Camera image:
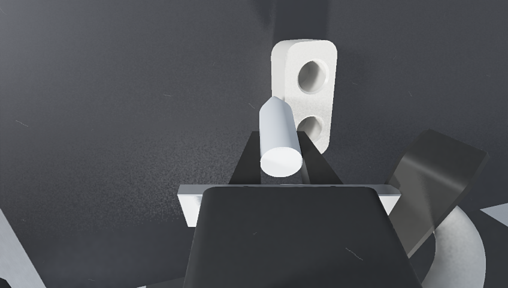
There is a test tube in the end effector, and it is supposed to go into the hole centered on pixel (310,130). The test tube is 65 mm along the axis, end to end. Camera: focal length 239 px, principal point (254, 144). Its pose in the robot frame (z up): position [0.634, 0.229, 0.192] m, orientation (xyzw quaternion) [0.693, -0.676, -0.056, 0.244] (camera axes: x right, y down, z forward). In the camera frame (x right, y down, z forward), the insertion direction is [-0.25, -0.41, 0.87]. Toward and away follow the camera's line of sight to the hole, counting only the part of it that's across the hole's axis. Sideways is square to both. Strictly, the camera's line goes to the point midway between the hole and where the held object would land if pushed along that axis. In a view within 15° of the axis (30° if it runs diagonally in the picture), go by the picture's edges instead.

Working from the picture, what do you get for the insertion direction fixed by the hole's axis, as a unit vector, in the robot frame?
[0.00, 0.00, -1.00]

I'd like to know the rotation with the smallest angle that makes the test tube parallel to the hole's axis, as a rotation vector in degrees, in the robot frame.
[13, 16, 0]

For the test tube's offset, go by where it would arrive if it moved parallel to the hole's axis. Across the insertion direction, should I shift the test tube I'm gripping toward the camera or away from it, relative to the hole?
I should shift it away from the camera.

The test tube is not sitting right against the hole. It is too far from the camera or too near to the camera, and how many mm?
Too near to the camera, by 42.7 mm.

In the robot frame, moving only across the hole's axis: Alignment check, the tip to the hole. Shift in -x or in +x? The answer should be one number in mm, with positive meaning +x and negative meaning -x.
-25.1

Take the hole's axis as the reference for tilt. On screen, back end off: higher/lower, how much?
Lower, 21°

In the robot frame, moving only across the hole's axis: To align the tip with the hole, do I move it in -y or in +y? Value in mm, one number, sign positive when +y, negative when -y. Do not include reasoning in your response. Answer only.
-34.5

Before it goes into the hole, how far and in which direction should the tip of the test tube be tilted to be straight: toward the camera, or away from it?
2° toward the camera

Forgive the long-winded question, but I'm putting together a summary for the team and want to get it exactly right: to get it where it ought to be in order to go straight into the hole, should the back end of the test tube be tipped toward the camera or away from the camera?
Away
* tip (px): (274, 99)
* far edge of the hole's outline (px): (319, 137)
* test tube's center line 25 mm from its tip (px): (276, 118)
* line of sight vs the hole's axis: 35 degrees
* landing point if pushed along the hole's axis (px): (273, 99)
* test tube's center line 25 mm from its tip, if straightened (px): (286, 109)
